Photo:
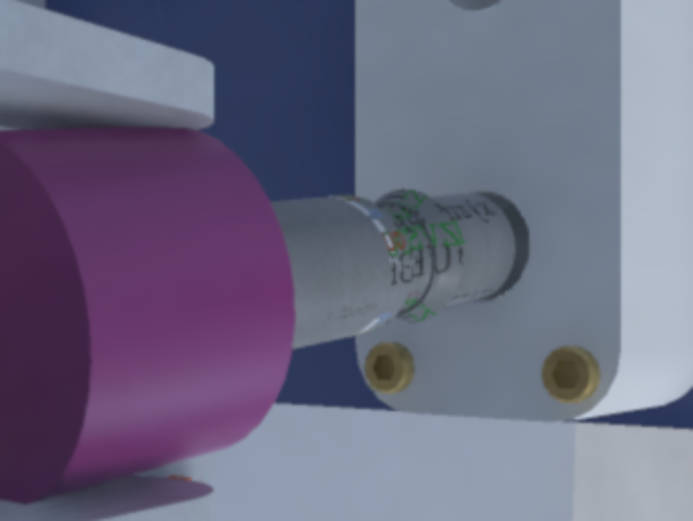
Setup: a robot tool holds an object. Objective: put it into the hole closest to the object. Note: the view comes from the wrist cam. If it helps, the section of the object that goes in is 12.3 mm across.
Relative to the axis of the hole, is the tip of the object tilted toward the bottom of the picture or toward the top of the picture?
up
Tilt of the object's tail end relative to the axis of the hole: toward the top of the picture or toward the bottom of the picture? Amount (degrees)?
down, 8 deg
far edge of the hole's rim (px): (433, 242)
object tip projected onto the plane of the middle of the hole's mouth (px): (479, 246)
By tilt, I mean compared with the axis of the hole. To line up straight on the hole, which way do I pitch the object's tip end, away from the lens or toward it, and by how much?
Away from the lens, 6°
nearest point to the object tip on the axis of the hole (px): (471, 245)
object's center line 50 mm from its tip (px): (135, 297)
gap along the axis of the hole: 2 mm
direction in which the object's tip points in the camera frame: [0.70, -0.12, 0.70]
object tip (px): (472, 246)
